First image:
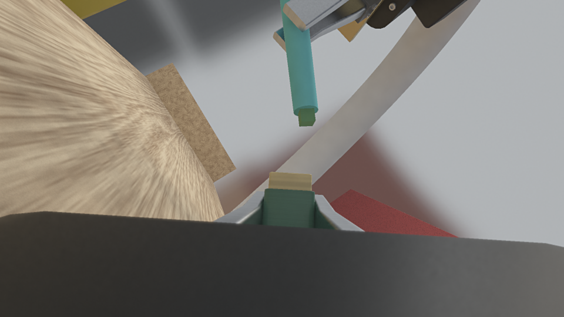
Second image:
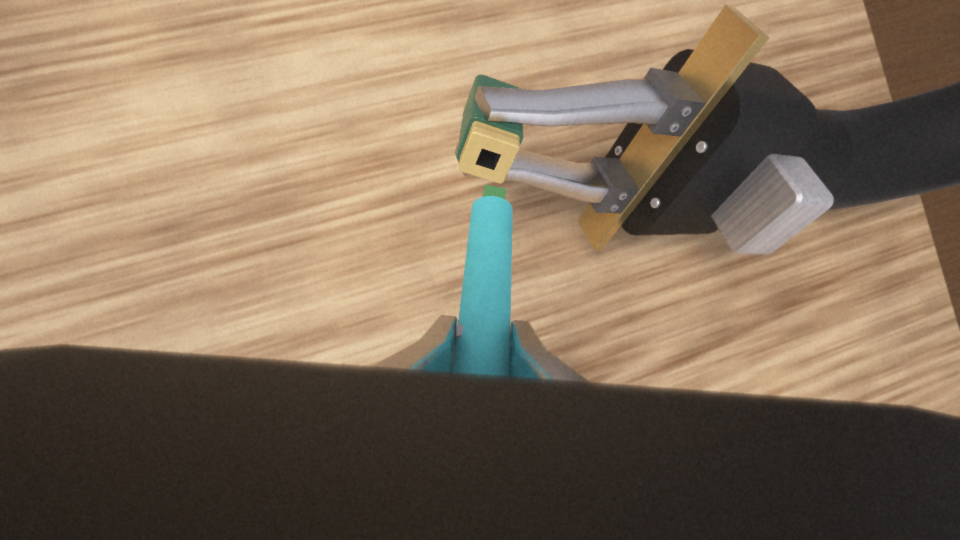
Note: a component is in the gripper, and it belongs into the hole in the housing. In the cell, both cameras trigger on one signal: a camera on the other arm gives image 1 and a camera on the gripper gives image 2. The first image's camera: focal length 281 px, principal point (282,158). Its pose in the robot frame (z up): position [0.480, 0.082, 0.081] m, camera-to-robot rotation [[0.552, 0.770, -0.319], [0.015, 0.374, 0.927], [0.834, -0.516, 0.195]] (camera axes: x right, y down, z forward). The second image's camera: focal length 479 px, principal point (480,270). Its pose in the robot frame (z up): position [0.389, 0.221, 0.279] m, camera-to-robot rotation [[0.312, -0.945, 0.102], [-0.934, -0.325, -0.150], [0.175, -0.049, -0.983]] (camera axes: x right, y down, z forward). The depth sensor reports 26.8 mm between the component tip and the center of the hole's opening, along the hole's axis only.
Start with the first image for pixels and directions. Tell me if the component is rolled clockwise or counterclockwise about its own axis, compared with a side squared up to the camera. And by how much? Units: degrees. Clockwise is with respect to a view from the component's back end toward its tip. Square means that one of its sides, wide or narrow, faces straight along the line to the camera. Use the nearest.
Can't tell exactly from this view: somewhere between 8° clockwise and 25° counterclockwise. A closer look or another angle would help.

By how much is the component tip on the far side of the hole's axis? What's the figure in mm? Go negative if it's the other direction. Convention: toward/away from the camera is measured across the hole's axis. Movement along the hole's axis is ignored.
-0.6

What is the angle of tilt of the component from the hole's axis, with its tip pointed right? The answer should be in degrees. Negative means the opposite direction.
8

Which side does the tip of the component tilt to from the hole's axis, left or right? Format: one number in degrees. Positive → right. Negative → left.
8

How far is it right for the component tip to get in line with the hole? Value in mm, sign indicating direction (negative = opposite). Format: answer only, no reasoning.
-6.7

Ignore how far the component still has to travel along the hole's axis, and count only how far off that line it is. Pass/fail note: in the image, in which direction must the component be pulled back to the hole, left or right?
Left

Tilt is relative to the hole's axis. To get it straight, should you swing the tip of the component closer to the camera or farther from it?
closer

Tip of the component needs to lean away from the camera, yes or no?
No
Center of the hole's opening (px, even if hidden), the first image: (290,177)
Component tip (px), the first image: (307,123)
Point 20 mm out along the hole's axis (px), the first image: (292,136)
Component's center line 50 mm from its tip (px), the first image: (297,35)
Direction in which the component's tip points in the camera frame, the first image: [0.09, 0.96, -0.25]
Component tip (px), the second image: (493,193)
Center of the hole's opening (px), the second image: (488,159)
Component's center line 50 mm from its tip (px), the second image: (483,332)
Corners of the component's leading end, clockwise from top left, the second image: (485,184), (506,188), (500,201), (480,198)
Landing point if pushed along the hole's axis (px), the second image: (496,145)
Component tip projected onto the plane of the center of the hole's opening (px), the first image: (305,177)
